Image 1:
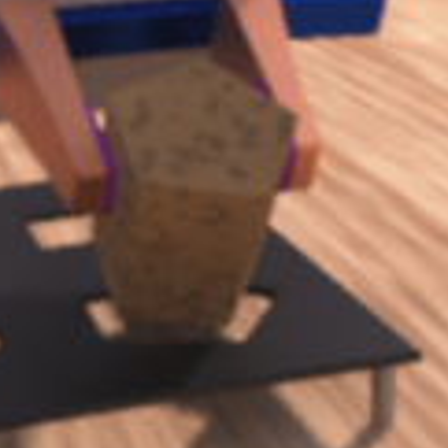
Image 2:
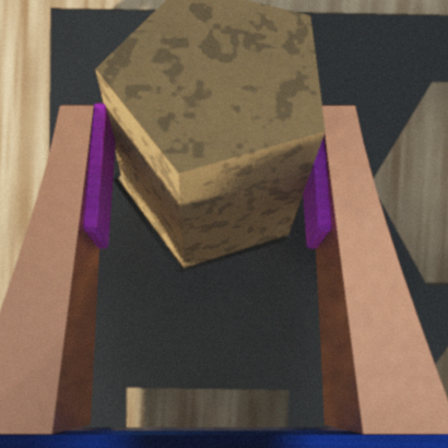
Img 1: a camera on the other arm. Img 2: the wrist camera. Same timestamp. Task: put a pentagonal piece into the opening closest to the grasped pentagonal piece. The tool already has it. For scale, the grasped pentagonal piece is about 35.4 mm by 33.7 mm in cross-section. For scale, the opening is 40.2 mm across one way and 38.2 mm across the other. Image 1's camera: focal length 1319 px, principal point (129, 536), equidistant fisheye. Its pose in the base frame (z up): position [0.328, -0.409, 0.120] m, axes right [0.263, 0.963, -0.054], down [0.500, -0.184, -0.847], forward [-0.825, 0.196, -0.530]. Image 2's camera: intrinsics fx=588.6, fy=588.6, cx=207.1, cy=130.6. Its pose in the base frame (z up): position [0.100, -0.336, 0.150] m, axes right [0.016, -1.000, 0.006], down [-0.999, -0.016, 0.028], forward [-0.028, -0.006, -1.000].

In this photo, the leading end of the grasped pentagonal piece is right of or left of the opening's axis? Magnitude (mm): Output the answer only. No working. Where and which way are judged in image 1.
Left, 0.2 mm
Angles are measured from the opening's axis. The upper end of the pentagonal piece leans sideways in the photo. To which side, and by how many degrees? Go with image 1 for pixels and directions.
Right, 9°
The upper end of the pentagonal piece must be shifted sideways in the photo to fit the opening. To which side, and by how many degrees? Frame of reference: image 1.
Left, 9°
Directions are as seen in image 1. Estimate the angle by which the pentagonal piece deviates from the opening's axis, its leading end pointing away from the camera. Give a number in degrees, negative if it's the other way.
+32
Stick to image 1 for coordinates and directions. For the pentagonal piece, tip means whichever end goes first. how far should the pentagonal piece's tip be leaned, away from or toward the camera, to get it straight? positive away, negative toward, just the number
-32°
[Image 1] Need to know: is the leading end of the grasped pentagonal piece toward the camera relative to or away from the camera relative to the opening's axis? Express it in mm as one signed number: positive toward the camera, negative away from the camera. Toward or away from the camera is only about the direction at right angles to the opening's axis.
+0.1
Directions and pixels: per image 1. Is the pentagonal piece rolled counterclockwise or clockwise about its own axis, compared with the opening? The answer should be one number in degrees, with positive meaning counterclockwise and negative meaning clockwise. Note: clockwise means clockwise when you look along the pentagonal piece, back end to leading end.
+1
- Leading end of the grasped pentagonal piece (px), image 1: (175, 262)
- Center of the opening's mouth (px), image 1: (178, 306)
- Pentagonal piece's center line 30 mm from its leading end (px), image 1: (196, 164)
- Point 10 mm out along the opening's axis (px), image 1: (176, 261)
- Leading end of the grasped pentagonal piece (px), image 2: (212, 185)
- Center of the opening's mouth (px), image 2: (211, 180)
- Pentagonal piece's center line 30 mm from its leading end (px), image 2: (216, 105)
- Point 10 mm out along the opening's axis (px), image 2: (211, 185)
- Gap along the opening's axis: 9.7 mm
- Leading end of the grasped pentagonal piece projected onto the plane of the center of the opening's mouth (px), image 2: (212, 180)
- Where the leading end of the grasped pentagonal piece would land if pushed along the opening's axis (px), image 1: (177, 306)
